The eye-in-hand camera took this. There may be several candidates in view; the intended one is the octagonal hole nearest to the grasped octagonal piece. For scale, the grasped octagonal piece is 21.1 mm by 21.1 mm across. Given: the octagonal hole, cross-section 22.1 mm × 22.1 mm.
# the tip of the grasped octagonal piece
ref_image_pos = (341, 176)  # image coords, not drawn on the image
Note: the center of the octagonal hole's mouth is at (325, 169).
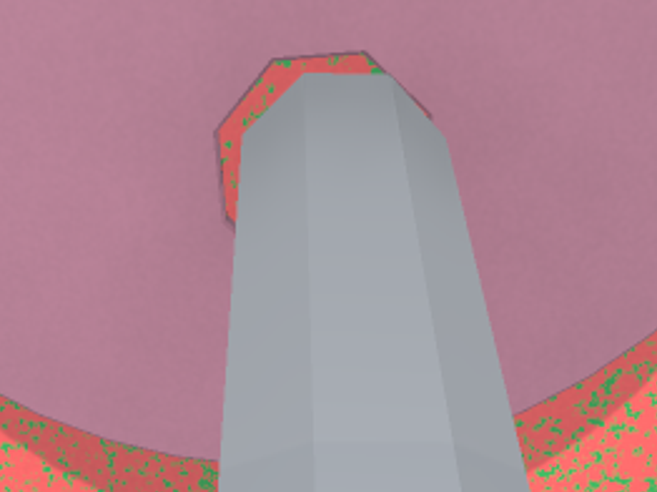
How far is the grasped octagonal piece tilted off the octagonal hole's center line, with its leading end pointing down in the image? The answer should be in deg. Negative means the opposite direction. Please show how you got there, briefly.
Leading end at (341, 176)
50 mm back along its center line: (358, 392)
If it were straight, that would be at (355, 347)
The difference has a component of 44.8 px down in the image
At about 11.97 px/mm, that's 44.8 / 11.97 = 3.7 mm
Its back end leans asin(3.7 / 50) = 4° that way, so its leading end points up in the image
Answer: -4

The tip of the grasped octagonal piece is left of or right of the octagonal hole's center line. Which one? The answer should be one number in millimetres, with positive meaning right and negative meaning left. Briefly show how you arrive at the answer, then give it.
Leading end at (341, 176), octagonal hole at (325, 169)
Gap along the axis ≈ 0.9 mm
Pushed straight in, it lands at (341, 173)
Its miss has a component of 16.7 px right
Scale that way ≈ 9.43 px/mm
Offset = 16.7 / 9.43 = 1.8 mm
Answer: 1.8

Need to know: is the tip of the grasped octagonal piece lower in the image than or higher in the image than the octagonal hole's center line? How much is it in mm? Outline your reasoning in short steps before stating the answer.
Leading end at (341, 176), octagonal hole at (325, 169)
Gap along the axis ≈ 0.9 mm
Pushed straight in, it lands at (341, 173)
Its miss has a component of 3.8 px down in the image
Scale that way ≈ 9.71 px/mm
Offset = 3.8 / 9.71 = 0.4 mm
Answer: Lower, 0.4 mm
